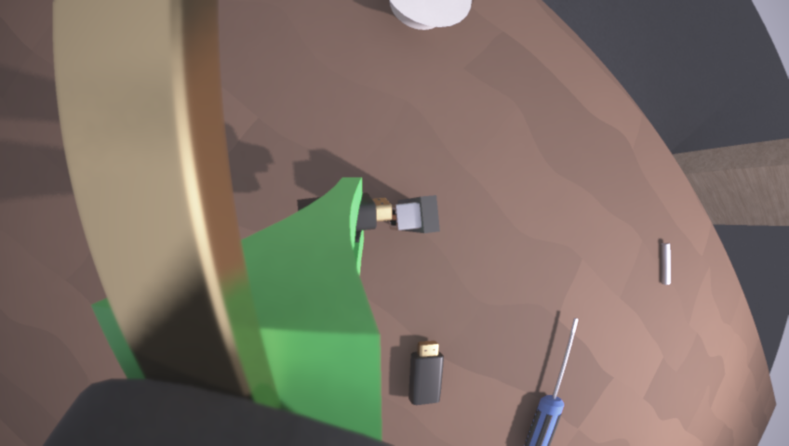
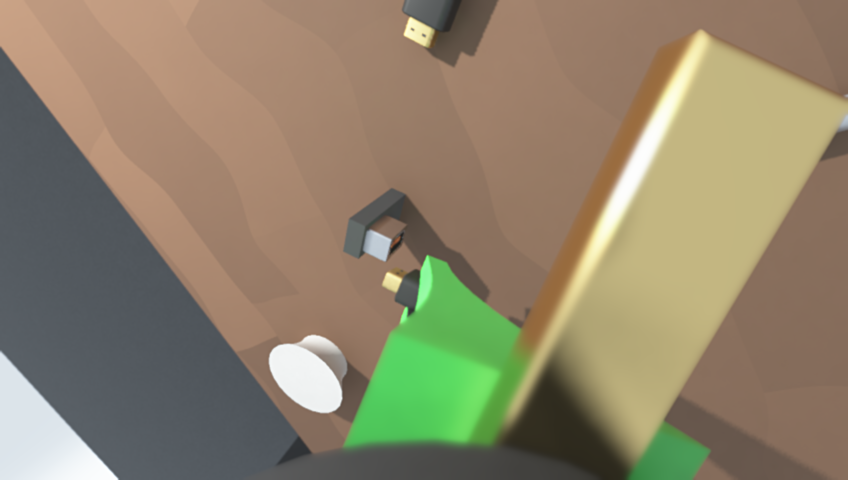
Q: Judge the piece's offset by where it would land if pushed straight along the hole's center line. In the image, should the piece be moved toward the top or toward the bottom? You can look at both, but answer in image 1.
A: Bottom

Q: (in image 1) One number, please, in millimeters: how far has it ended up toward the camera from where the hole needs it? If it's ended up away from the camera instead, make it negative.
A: +17.0 mm
